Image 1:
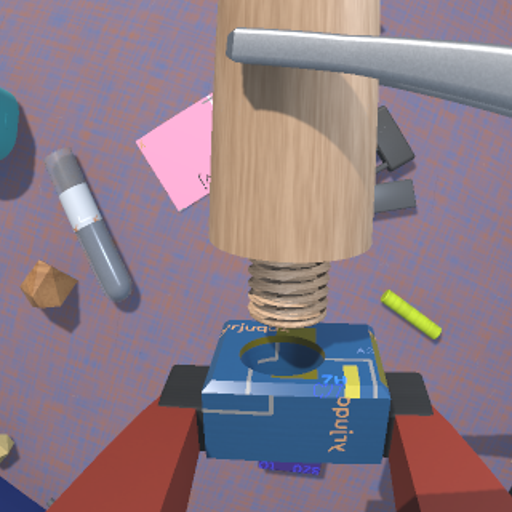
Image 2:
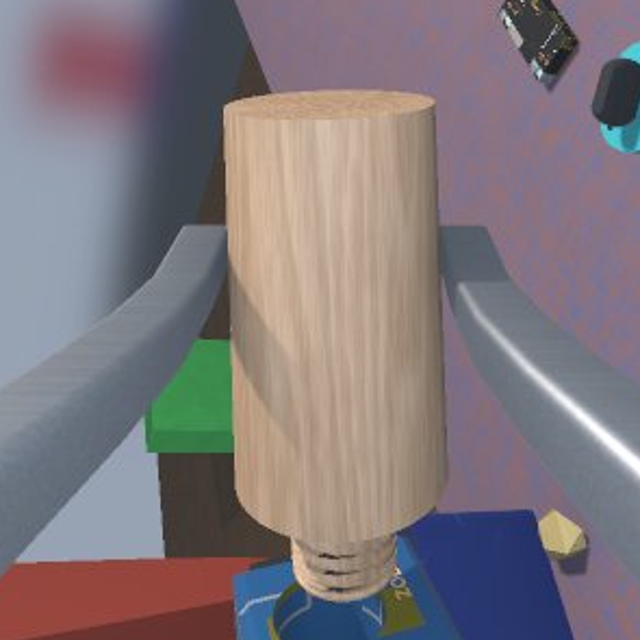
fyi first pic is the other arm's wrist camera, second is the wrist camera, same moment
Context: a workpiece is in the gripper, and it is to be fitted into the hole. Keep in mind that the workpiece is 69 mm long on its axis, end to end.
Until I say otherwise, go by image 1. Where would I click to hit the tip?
(287, 312)
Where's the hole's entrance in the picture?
(282, 354)
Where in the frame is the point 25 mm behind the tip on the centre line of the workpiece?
(292, 187)
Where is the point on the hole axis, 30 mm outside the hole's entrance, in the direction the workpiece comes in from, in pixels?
(285, 206)
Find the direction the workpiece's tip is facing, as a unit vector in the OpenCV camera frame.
[-0.03, 0.91, 0.41]
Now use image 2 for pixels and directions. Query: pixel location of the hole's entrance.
(329, 611)
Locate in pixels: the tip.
(345, 564)
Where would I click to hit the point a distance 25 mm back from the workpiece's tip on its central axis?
(340, 410)
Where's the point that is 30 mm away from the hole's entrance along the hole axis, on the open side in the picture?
(323, 429)
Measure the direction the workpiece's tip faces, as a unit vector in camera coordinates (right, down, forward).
[0.02, 0.98, 0.20]
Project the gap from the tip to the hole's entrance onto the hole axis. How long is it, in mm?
8.0 mm
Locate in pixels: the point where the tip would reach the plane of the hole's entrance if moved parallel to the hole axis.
(346, 611)
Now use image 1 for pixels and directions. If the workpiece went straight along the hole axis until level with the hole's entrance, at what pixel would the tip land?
(286, 348)
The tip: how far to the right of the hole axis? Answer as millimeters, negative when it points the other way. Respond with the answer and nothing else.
+0.9
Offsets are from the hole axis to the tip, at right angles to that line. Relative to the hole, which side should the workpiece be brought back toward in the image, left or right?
Left
